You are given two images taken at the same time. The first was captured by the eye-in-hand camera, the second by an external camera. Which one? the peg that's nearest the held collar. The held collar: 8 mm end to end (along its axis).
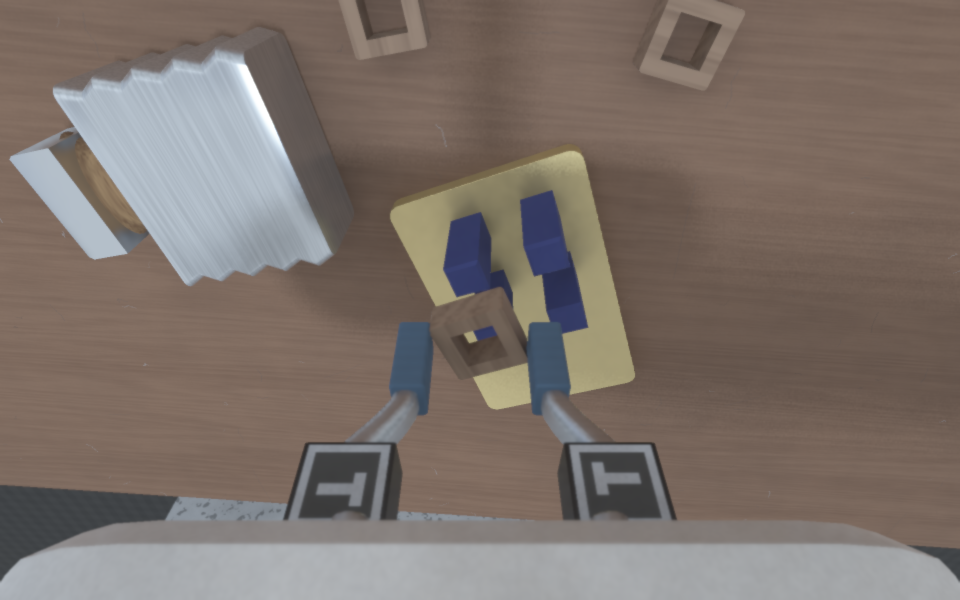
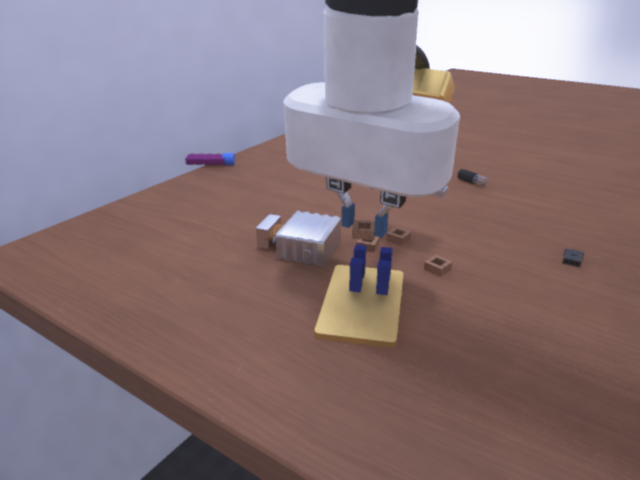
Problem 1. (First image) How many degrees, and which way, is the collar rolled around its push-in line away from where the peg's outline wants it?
3° counterclockwise.

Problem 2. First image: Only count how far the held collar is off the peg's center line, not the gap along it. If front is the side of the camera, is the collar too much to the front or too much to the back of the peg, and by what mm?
Too much to the back, 2.0 mm.

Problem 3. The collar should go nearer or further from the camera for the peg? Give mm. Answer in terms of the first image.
Nearer, 2.0 mm.

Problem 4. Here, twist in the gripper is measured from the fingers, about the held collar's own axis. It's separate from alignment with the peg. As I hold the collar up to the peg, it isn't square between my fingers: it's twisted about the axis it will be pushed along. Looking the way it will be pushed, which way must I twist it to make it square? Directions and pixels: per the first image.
Clockwise

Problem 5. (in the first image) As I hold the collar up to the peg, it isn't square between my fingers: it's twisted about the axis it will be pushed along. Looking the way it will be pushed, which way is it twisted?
Counterclockwise

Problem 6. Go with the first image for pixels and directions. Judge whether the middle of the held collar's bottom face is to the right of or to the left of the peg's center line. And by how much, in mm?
4.3 mm right

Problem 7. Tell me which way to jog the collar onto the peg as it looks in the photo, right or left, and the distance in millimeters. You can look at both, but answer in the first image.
Left, 4.3 millimeters

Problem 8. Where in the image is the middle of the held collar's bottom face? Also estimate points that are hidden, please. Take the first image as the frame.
[480, 323]

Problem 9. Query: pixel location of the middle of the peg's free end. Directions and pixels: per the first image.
[466, 281]

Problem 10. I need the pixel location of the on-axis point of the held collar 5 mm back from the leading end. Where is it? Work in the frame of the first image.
[480, 337]

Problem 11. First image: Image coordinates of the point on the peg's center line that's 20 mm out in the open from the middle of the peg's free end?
[462, 330]

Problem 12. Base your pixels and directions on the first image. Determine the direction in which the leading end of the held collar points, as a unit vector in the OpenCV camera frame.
[0.02, -0.63, 0.77]

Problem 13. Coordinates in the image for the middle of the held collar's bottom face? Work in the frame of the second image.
[363, 234]

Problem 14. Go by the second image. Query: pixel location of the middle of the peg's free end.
[360, 247]

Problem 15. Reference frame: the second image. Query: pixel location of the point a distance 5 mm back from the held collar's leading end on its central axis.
[364, 229]

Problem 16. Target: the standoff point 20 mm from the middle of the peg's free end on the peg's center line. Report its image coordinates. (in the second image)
[360, 226]

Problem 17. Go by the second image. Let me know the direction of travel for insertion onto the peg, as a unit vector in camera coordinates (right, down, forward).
[0.00, 0.87, 0.48]

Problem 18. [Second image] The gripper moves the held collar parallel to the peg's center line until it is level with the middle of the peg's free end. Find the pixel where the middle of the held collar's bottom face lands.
[363, 249]

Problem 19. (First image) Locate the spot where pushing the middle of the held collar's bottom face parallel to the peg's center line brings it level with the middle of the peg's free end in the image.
[482, 288]

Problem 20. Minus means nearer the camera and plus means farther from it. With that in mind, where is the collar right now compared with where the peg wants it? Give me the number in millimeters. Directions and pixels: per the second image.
-3.9 mm

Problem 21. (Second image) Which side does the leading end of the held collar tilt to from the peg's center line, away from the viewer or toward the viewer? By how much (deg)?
1 degree away
